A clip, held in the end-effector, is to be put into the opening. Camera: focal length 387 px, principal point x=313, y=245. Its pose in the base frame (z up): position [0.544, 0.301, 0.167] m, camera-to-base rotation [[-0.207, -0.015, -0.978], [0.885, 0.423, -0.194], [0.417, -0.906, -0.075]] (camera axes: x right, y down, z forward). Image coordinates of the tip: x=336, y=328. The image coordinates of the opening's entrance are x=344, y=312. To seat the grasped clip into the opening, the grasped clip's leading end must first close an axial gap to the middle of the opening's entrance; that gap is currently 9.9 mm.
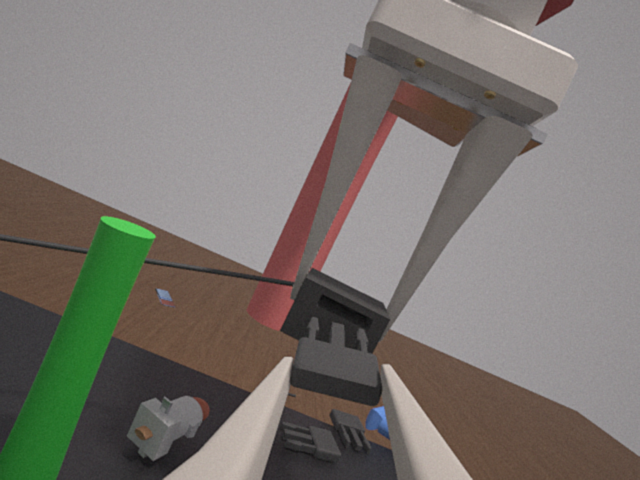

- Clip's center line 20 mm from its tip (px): x=336, y=350
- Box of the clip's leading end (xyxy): [309, 316, 364, 341]
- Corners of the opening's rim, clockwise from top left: x=321, y=293, x=373, y=319, x=367, y=331, x=315, y=305
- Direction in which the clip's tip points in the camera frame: [0.07, -0.20, 0.98]
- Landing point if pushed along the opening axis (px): x=337, y=322
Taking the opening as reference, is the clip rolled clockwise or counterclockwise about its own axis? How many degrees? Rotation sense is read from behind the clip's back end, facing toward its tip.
12° counterclockwise
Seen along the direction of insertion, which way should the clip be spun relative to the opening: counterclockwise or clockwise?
It should be spun clockwise.
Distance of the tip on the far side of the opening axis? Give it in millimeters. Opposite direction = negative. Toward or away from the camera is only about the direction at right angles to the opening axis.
5
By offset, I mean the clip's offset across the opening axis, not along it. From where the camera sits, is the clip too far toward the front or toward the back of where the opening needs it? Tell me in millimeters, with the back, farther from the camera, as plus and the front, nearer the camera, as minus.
+5 mm
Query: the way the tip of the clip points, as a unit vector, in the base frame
[-0.97, -0.21, 0.13]
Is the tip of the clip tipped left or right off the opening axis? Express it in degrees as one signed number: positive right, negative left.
-1
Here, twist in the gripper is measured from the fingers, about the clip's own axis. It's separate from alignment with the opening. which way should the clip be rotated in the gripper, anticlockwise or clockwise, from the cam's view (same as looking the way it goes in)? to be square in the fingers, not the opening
anticlockwise
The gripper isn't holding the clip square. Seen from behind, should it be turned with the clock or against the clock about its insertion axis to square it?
It should be turned against the clock.
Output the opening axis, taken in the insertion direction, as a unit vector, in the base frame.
[-0.99, -0.16, 0.03]
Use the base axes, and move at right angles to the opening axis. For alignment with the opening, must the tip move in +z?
Yes
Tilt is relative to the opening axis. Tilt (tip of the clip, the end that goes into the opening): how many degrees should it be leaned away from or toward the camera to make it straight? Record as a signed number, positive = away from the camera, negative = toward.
7°
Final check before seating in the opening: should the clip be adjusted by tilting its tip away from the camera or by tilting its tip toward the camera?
It should be adjusted by tilting its tip 7° away from the camera.
